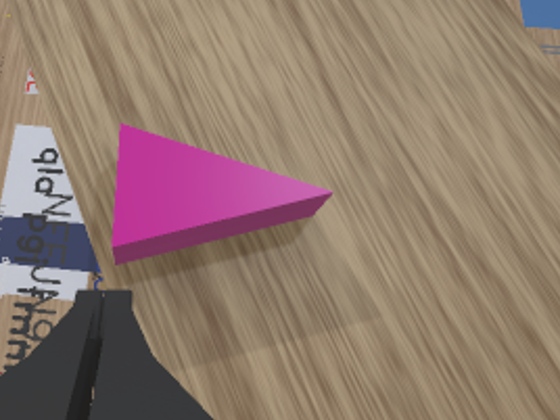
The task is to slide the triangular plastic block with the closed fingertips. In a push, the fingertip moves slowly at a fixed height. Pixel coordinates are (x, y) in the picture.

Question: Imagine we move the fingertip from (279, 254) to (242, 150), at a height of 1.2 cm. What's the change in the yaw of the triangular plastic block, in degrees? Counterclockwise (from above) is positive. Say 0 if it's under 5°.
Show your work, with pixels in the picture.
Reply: In the picture, it goes mostly up.
The center of mass is at (185, 198). Projected to the push's height, it's at (184, 202).
The push's line passes right of the center of mass.
Pushing up, right of the center of mass, turns it counterclockwise.
Answer: 44
